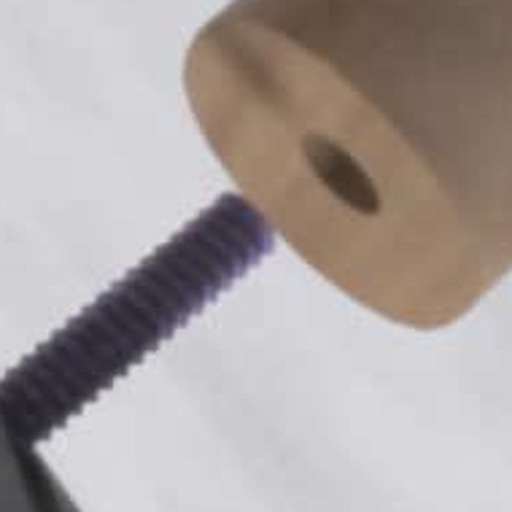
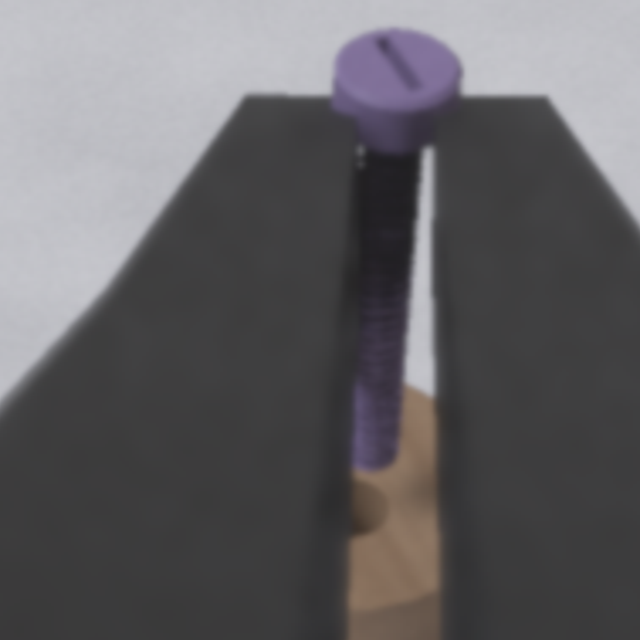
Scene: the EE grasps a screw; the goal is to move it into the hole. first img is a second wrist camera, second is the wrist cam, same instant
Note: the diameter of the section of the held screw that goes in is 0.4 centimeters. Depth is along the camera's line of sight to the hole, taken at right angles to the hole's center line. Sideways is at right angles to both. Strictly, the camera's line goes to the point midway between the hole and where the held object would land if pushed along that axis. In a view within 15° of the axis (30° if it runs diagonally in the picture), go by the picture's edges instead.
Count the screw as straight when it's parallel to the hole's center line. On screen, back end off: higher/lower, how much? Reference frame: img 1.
Higher, 2°
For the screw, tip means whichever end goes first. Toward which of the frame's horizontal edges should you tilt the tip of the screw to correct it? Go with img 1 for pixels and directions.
Toward the top edge
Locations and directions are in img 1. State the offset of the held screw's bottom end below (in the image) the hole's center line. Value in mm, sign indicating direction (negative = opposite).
-1.2
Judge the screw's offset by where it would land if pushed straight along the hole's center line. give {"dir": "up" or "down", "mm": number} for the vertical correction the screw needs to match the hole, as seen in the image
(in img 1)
{"dir": "down", "mm": 1.2}
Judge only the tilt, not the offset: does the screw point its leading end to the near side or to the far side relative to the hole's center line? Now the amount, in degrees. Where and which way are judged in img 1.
Far side, 3°
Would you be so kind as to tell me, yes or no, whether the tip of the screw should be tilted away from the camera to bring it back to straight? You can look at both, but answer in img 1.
No
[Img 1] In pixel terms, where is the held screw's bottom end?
(250, 220)
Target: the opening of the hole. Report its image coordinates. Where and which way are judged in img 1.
(339, 173)
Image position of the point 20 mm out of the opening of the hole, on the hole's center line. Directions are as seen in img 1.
(52, 437)
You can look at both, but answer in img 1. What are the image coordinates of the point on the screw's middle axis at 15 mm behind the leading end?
(23, 408)
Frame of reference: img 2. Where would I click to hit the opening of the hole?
(350, 508)
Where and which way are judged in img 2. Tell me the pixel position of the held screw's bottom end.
(370, 452)
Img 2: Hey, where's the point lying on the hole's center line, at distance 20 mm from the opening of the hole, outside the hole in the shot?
(347, 289)
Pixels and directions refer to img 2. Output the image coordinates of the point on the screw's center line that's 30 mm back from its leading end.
(395, 104)
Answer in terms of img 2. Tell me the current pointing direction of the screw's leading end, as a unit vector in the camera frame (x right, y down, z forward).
[-0.03, 0.77, 0.63]
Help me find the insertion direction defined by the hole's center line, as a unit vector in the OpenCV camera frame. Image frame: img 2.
[0.02, 0.79, 0.61]
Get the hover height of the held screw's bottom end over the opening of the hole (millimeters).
5.4 mm
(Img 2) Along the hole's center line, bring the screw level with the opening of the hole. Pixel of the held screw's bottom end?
(370, 508)
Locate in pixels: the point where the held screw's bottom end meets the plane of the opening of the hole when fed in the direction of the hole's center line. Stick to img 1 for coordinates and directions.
(325, 152)
